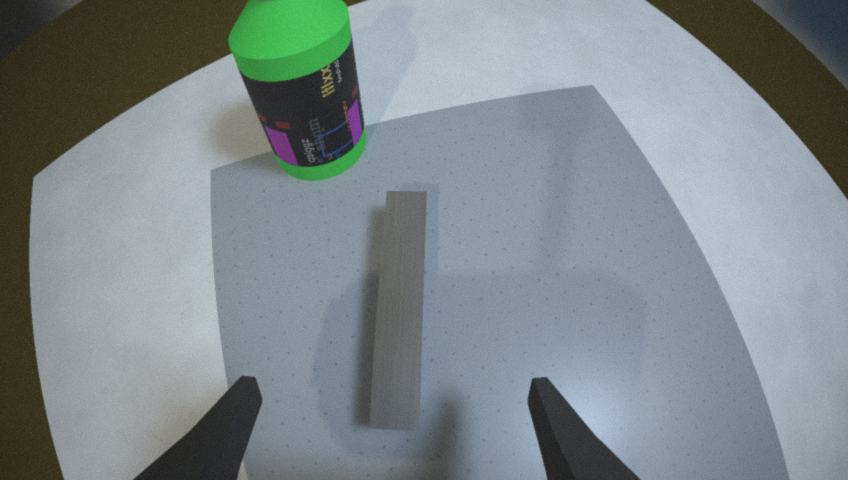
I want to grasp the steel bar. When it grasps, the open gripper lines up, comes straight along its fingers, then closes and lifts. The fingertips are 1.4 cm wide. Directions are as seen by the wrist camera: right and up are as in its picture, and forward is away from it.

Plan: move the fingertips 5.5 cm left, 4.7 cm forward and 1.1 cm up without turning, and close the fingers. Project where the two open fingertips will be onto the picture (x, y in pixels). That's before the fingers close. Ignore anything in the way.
[199, 327] and [392, 335]

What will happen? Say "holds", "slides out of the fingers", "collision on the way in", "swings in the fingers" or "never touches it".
collision on the way in

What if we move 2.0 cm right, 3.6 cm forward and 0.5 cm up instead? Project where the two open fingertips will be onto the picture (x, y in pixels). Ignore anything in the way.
[328, 353] and [551, 348]

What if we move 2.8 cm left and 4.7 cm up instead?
[189, 265] and [457, 266]
